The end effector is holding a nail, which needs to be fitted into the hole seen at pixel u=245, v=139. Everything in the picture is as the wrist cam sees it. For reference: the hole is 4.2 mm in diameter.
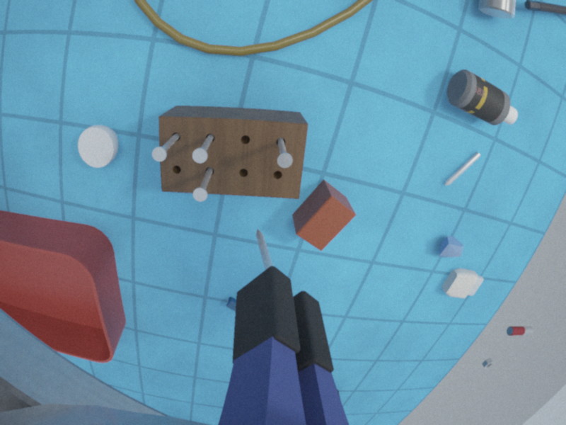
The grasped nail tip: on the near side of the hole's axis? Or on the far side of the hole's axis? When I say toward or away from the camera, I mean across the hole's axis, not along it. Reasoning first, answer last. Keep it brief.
Tip at [257, 229], hole at [245, 139]
Gap along the axis ≈ 43.9 mm
Pushed straight in, it lands at [258, 182]
Its miss has a component of 41.8 px to the far side
Scale that way ≈ 2.05 px/mm
Offset = 41.8 / 2.05 = 20.4 mm
Answer: Far side

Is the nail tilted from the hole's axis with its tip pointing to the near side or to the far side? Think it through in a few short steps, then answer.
Tip at [257, 229]
20 mm back along its center line: [268, 264]
If it were straight, that would be at [257, 262]
The difference has a component of 2.0 px to the far side
At about 2.65 px/mm, that's 2.0 / 2.65 = 0.8 mm
Its rear end leans asin(0.8 / 20) = 2° that way, so its tip points to the near side
Answer: Near side

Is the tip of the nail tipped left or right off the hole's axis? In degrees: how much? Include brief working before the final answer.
Tip at [257, 229]
20 mm back along its center line: [268, 264]
If it were straight, that would be at [257, 262]
The difference has a component of 10.9 px right
At about 3.3 px/mm, that's 10.9 / 3.3 = 3.3 mm
Its rear end leans asin(3.3 / 20) = 9° that way, so its tip points left
Answer: 9° left
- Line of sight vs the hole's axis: 15°
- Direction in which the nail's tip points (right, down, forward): [-0.23, -0.50, 0.84]
